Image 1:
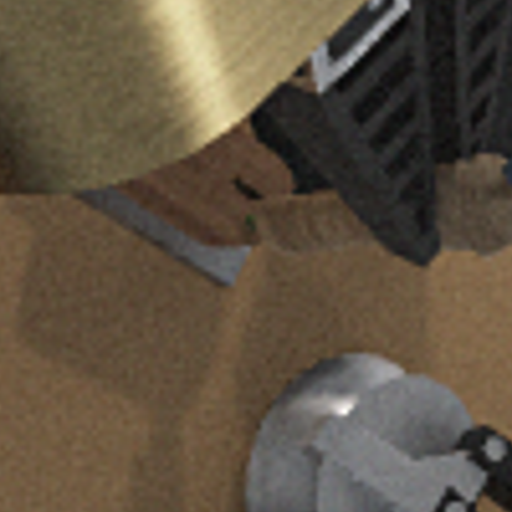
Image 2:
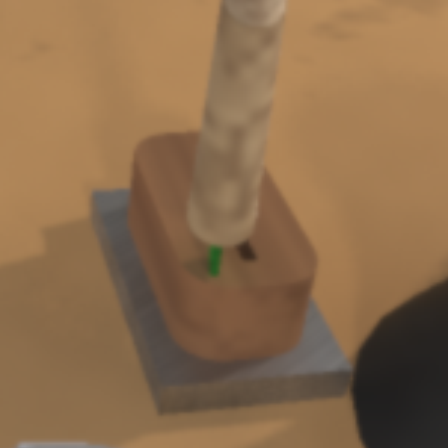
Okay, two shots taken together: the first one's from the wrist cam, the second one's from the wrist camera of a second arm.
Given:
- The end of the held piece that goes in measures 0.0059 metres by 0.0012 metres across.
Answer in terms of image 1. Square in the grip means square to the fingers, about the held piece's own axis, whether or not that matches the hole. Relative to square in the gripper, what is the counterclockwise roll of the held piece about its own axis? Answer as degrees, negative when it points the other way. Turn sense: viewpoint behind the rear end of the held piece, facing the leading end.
0
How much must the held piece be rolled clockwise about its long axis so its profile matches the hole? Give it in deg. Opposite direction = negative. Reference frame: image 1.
-18
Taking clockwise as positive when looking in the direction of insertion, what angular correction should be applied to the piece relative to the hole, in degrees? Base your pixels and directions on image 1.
-18°
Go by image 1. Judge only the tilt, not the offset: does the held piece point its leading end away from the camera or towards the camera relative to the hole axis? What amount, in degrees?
Away, 1°
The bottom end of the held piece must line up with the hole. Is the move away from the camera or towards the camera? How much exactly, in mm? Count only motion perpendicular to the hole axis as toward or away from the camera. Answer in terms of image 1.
0 mm
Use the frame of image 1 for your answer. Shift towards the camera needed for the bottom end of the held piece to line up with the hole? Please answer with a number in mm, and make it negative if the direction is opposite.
0
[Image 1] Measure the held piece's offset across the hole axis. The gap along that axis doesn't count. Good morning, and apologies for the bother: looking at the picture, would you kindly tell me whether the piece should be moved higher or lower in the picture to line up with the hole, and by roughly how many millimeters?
Higher, by 7 mm
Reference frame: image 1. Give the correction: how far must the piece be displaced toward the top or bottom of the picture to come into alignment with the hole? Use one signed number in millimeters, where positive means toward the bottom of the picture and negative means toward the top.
-7 mm
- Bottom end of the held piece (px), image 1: (256, 228)
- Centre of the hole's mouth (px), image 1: (248, 190)
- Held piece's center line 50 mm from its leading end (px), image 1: (438, 210)
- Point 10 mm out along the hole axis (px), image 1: (280, 187)
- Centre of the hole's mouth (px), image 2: (242, 243)
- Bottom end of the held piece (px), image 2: (213, 263)
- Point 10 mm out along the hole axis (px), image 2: (253, 181)
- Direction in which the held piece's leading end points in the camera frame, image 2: [-0.04, 0.85, 0.53]
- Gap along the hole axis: 1 mm
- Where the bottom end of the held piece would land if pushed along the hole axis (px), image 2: (213, 268)
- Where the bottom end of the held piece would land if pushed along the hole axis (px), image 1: (254, 229)
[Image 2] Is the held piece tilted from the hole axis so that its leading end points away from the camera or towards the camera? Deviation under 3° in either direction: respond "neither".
neither
